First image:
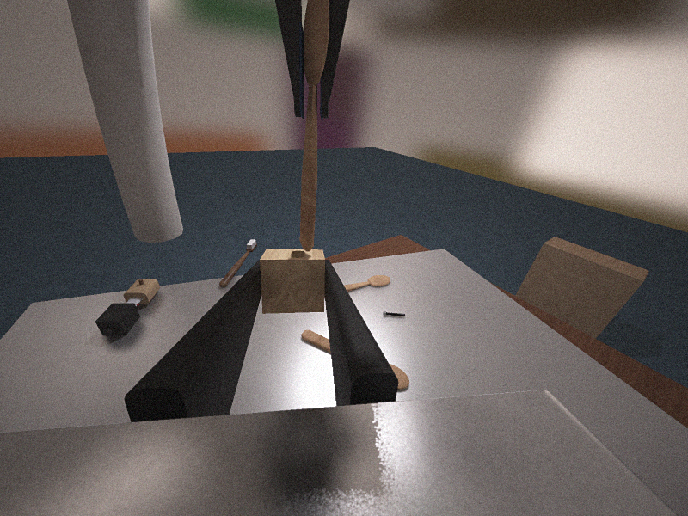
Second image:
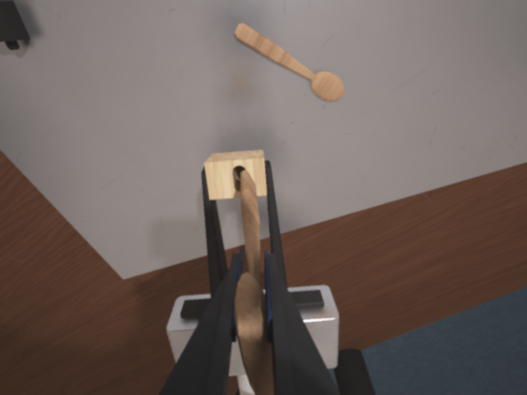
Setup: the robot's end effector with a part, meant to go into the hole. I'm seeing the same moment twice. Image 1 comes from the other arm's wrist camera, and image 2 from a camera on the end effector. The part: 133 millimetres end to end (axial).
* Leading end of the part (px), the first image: (306, 248)
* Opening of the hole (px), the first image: (297, 254)
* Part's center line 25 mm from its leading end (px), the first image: (307, 212)
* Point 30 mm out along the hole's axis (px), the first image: (297, 208)
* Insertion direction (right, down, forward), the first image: [-0.04, 0.96, 0.27]
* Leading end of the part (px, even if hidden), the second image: (248, 177)
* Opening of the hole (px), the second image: (240, 178)
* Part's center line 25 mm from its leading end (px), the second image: (249, 195)
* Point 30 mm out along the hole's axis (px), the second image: (237, 192)
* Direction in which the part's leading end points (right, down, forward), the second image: [-0.07, -0.48, 0.87]
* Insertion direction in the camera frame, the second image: [-0.02, -0.31, 0.95]
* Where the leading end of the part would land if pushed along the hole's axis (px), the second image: (248, 176)
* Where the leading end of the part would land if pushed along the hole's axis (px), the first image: (306, 253)
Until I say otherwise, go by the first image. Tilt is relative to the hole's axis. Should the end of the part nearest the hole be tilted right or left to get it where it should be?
right
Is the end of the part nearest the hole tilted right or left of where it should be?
left
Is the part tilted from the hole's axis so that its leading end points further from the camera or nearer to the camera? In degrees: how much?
11.1° further
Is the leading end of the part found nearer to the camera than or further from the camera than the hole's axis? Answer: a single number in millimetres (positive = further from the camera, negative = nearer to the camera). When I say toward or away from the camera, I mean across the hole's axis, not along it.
+1.2
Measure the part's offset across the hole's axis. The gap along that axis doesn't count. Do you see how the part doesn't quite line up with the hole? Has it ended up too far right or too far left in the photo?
It's ended up too far right.
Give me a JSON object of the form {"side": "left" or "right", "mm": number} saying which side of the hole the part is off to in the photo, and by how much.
{"side": "right", "mm": 5.6}
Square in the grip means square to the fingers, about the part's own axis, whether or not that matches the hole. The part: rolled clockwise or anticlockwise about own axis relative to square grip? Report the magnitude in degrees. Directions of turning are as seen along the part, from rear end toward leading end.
28.1° anticlockwise
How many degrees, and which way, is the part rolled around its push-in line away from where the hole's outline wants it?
22.3° counterclockwise.
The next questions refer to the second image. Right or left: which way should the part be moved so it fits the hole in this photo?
left
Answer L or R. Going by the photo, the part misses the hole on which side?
R
